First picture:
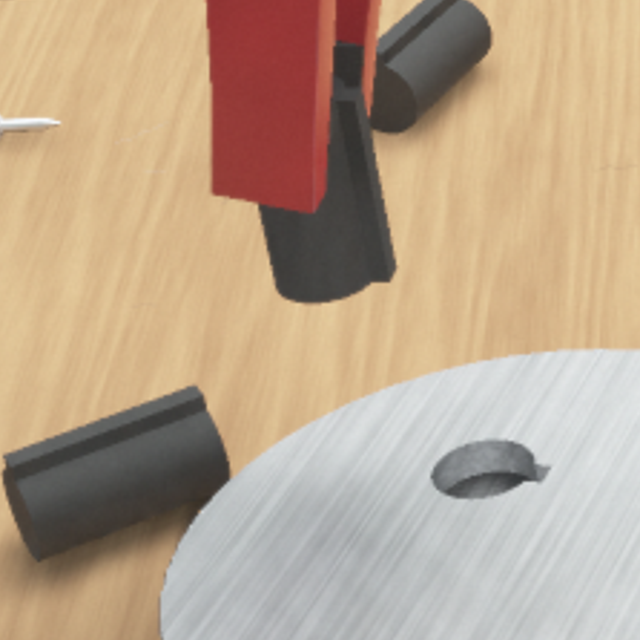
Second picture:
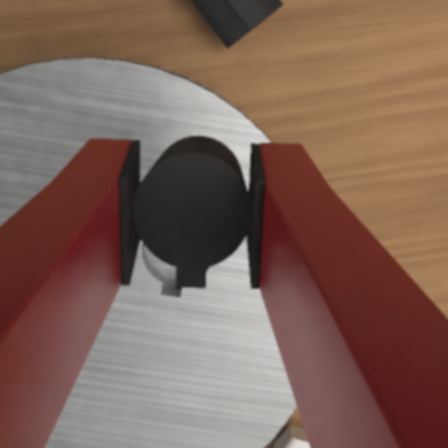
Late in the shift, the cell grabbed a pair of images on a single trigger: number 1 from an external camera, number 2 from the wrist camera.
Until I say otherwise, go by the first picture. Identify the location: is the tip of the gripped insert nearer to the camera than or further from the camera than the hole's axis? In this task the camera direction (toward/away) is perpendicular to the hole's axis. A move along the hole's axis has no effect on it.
further
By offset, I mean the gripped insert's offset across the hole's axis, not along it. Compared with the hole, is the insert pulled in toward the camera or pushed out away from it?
Pushed out
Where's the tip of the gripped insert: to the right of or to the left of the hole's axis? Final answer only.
left
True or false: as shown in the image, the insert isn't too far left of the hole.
False
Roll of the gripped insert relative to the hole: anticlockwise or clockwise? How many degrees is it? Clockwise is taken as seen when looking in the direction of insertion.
anticlockwise, 7 degrees
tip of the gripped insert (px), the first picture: (327, 276)
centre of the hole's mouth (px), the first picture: (483, 469)
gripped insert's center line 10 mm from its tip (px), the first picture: (317, 227)
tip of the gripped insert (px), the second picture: (198, 180)
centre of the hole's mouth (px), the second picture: (177, 251)
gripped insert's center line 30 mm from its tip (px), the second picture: (193, 204)
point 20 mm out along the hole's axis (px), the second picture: (173, 271)
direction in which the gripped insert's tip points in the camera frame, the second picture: [0.01, -0.14, 0.99]
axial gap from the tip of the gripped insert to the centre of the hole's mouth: 37.4 mm
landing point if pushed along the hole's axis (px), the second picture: (201, 159)
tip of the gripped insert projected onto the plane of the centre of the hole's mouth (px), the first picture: (361, 451)
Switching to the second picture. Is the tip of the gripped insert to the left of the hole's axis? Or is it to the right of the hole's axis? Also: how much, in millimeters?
right, 6.2 mm
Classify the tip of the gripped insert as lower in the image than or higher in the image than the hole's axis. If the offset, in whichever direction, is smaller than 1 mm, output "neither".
higher
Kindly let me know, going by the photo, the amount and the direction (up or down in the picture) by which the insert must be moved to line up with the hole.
Down, 24.0 mm
